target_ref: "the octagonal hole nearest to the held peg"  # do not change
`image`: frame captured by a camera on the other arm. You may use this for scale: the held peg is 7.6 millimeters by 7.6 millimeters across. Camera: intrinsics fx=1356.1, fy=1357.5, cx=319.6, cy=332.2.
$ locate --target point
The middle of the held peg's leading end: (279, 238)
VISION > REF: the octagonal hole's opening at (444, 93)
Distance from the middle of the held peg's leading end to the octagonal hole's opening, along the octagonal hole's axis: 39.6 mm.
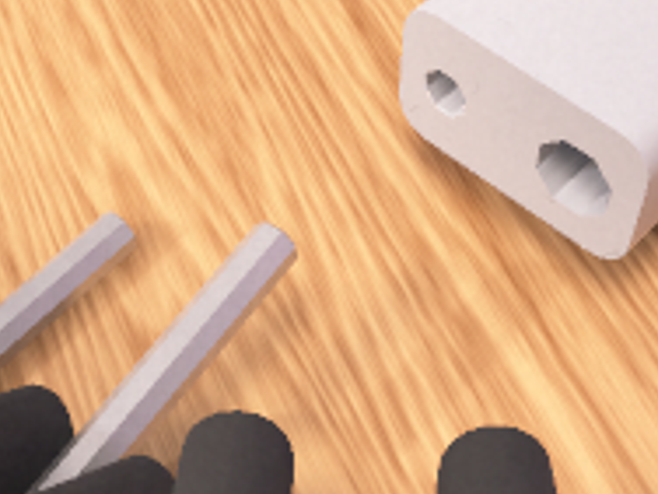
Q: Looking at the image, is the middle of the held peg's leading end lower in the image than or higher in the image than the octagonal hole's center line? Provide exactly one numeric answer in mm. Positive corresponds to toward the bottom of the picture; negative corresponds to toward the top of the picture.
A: 0.8

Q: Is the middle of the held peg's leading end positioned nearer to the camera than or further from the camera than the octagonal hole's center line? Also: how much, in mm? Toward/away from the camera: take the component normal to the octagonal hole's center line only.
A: 0.6 mm nearer

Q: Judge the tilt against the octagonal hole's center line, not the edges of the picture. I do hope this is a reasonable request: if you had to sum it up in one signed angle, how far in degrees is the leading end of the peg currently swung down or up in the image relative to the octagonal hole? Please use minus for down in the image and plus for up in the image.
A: +9.4°

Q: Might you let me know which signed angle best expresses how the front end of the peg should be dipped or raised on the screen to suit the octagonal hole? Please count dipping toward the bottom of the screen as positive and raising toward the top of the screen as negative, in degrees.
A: +9.4°

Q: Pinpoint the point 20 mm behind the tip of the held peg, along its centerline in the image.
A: (197, 335)

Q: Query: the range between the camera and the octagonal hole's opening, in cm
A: 22.5 cm

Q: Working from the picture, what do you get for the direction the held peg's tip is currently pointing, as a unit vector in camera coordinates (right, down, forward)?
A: [0.59, -0.73, 0.35]

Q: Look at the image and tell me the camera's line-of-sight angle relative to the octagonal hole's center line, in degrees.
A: 56.3

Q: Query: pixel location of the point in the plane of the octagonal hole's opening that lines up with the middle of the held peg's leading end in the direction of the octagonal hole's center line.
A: (449, 96)

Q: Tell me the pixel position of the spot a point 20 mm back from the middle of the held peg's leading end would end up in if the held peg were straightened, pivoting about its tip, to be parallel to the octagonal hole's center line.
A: (182, 318)
